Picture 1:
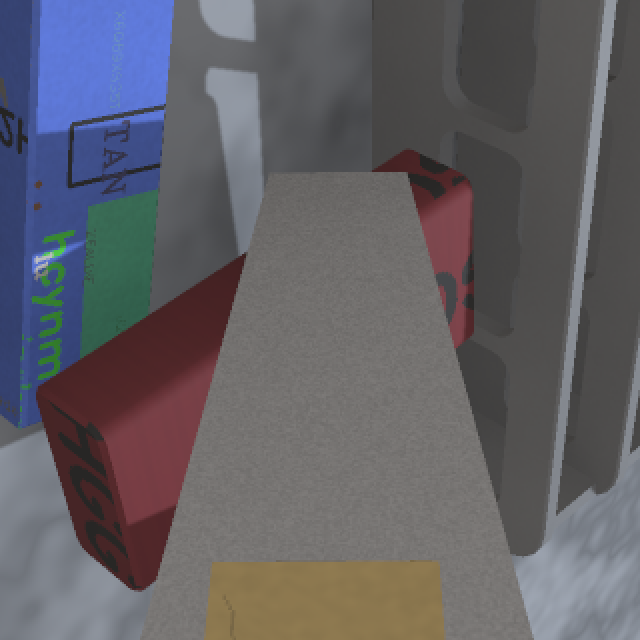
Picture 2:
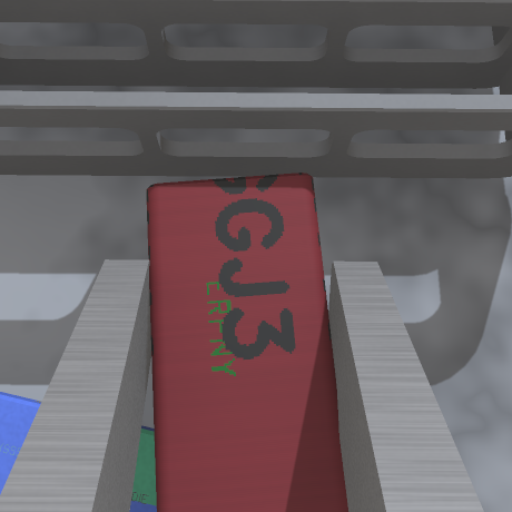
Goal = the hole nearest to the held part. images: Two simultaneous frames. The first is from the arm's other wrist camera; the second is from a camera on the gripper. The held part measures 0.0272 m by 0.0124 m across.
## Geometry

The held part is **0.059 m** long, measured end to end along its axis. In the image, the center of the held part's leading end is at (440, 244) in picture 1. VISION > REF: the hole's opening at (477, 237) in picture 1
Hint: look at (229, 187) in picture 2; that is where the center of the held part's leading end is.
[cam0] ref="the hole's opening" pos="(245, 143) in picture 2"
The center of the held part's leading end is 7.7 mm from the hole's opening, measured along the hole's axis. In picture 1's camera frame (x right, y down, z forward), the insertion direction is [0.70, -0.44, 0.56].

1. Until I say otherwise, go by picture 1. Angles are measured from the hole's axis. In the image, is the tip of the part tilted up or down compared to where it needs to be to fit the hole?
up
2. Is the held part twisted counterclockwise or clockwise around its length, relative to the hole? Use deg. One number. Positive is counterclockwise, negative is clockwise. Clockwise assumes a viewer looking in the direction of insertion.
0.0
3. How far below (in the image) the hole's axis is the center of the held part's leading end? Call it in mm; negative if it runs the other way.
-2
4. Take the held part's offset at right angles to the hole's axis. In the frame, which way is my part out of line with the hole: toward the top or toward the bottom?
top
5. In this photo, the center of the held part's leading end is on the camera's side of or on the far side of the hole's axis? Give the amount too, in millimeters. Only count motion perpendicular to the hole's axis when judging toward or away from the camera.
camera's side, 2 mm
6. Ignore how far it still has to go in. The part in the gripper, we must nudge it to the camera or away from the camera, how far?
Away from the camera, 2 mm.
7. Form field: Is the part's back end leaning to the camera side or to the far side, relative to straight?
The back end leans 3.5° to the far side.
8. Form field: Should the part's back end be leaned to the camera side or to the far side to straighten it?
The back end should be leaned 3.5° to the camera side.
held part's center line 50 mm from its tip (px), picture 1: (152, 449)
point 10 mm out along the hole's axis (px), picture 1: (429, 267)
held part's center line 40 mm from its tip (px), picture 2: (249, 446)
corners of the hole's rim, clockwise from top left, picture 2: (154, 128), (336, 129), (327, 157), (162, 156)
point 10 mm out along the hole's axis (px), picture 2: (244, 200)
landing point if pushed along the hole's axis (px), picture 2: (230, 143)
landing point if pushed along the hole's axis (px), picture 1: (478, 221)
